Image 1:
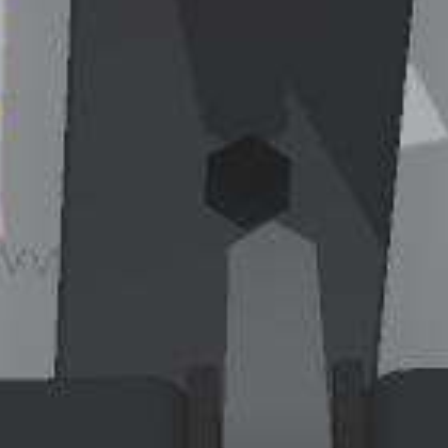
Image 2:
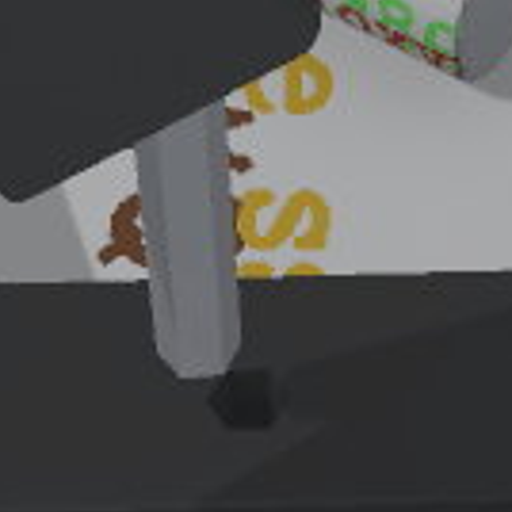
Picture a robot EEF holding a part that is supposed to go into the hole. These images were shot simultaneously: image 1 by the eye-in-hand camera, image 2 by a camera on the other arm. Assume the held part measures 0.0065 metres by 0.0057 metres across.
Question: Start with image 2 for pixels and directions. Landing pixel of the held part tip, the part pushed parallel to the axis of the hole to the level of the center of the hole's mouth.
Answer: (205, 419)
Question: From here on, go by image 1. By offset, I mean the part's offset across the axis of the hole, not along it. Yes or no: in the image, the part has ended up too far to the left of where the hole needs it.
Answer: No
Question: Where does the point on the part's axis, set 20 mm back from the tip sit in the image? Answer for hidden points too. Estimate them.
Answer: (275, 362)
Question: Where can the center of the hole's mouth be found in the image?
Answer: (248, 182)
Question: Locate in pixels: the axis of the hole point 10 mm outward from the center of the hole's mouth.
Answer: (248, 220)
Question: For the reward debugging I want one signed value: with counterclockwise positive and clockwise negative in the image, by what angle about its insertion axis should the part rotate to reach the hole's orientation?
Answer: -6°
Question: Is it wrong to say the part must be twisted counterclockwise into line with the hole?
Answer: Yes
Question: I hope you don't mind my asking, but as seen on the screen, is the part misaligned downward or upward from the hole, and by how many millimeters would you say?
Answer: Downward, 3.5 mm
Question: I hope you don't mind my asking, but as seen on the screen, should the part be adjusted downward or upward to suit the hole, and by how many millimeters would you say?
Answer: Upward, 3.5 mm
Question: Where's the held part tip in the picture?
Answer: (272, 267)
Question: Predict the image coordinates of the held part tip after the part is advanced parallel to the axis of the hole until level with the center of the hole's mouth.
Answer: (272, 232)
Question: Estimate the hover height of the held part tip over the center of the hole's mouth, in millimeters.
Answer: 8.6
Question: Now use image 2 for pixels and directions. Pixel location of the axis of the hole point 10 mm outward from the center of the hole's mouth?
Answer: (242, 317)
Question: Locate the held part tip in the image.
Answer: (199, 350)
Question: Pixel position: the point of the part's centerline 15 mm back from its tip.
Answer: (187, 215)
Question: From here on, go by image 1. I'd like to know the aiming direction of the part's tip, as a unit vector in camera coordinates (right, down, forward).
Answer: [0.01, -0.41, 0.91]
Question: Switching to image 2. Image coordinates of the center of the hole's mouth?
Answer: (248, 399)
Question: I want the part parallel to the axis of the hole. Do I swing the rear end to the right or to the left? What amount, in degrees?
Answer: 0°
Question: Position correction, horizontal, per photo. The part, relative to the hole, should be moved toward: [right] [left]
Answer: Right
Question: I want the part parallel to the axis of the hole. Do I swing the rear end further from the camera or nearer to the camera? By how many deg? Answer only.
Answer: 0°
